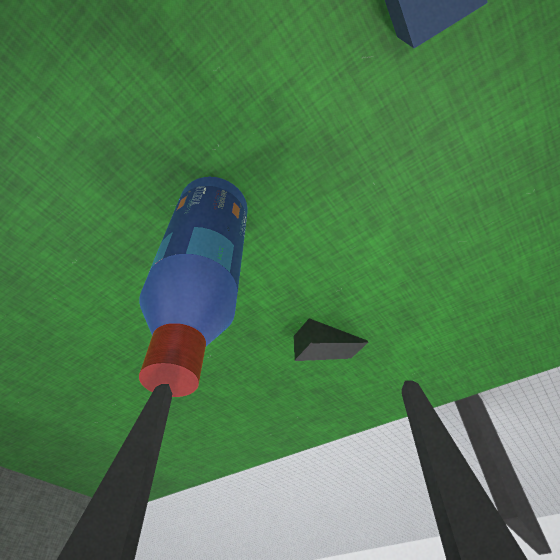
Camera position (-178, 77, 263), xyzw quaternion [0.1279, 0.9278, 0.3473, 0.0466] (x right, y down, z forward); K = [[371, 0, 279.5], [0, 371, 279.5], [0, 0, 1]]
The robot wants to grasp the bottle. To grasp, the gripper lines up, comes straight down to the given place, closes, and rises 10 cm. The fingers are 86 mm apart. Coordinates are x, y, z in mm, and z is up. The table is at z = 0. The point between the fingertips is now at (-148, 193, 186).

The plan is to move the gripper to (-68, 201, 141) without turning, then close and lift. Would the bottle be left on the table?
No

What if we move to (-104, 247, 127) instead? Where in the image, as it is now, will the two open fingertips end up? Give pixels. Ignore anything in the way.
(166, 363) and (309, 361)

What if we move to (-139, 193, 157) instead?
(165, 334) and (364, 331)

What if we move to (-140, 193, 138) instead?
(177, 303) and (359, 299)

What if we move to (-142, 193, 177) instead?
(161, 372) and (381, 369)

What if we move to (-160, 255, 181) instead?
(254, 446) and (434, 444)

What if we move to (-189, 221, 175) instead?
(295, 387) and (500, 384)

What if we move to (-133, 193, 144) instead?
(161, 314) and (347, 311)

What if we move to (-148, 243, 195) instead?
(217, 468) and (415, 466)
